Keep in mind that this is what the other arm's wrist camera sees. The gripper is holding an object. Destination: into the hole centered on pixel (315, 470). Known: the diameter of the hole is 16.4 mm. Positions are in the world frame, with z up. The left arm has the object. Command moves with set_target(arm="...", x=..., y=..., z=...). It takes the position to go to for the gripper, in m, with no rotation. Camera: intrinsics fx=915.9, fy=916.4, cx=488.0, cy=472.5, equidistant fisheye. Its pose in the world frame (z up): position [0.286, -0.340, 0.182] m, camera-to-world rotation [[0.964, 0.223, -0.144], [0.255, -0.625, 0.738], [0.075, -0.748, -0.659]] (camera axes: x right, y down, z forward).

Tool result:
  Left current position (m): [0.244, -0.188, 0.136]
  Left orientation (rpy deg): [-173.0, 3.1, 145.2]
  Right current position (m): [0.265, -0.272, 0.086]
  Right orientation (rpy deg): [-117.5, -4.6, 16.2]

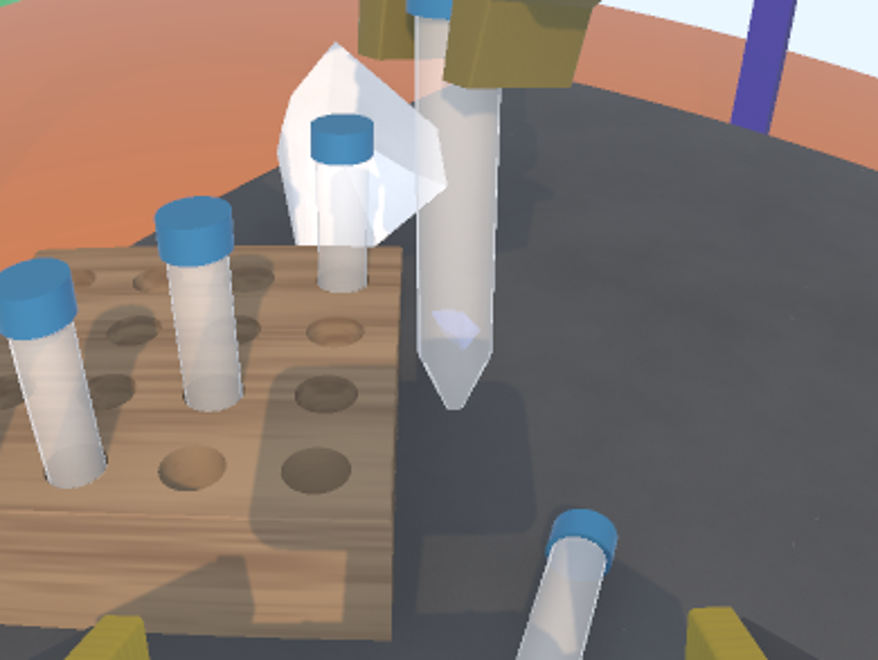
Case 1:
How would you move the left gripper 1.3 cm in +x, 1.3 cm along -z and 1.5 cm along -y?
set_target(arm="left", x=0.257, y=-0.203, z=0.123)
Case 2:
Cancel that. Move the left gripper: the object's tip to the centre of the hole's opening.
set_target(arm="left", x=0.213, y=-0.194, z=0.113)
